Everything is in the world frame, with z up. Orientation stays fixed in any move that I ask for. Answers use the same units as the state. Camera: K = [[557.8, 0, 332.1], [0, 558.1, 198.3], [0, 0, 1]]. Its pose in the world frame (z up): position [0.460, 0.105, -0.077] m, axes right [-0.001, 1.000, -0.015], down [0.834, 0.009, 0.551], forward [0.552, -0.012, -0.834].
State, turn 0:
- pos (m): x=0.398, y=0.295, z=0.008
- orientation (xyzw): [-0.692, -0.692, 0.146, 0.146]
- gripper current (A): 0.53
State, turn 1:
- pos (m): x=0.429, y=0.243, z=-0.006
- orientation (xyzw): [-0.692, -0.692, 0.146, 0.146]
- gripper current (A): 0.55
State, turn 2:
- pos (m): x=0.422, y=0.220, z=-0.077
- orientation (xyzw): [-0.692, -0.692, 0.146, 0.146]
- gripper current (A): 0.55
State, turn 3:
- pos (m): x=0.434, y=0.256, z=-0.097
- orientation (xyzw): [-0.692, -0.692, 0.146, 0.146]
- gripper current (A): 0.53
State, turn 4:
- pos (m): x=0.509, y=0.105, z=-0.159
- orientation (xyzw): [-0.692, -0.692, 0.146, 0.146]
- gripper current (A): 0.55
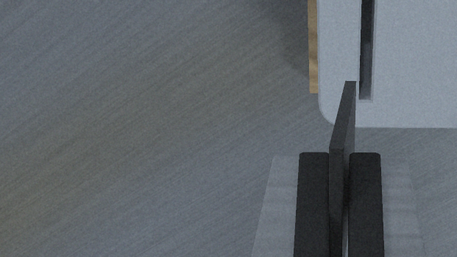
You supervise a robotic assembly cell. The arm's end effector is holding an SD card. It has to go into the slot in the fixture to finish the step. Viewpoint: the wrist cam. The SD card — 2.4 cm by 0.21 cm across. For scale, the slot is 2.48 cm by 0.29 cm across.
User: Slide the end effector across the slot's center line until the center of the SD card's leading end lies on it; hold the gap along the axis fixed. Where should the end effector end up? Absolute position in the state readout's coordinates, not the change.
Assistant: x=0.499, y=0.109, z=-0.159

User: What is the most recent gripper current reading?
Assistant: 0.55 A

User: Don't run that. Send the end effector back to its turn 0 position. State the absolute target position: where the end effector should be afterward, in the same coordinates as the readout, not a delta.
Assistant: x=0.398, y=0.295, z=0.008

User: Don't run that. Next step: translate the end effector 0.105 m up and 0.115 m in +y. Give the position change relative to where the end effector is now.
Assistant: x=0.000, y=0.115, z=0.105
